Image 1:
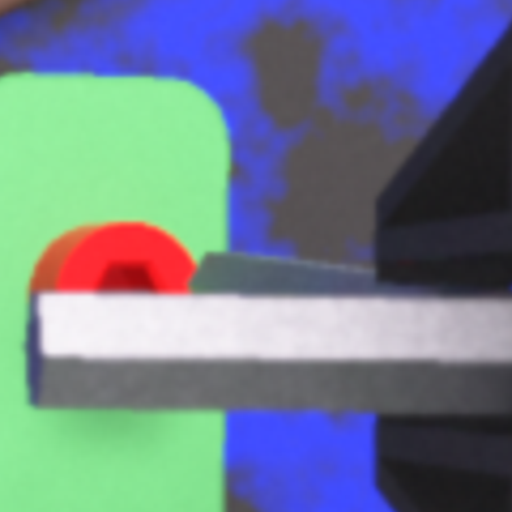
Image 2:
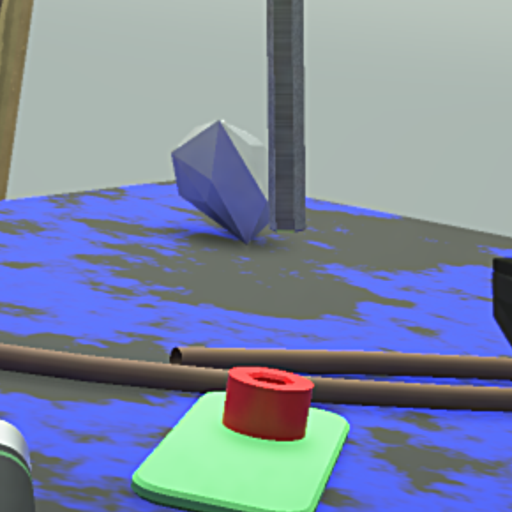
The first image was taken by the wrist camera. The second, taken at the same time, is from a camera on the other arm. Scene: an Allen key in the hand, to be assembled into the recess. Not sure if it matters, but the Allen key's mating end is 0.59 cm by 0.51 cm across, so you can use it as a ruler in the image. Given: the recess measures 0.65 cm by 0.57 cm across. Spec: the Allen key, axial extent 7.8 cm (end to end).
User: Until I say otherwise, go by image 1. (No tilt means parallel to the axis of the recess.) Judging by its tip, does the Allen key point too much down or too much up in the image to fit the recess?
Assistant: up
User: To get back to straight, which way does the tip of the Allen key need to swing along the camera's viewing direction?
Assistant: Toward the camera
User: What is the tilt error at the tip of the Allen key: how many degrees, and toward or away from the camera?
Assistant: 9° away from the camera
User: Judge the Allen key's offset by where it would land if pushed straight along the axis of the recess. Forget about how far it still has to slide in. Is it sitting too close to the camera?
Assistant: Yes
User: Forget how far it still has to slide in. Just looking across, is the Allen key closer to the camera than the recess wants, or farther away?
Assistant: closer
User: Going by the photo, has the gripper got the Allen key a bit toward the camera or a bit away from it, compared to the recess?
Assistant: A bit toward the camera, 1 mm.
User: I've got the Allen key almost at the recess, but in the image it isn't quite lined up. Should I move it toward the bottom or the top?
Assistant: bottom
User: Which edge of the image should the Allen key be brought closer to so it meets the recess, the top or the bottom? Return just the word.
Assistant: bottom
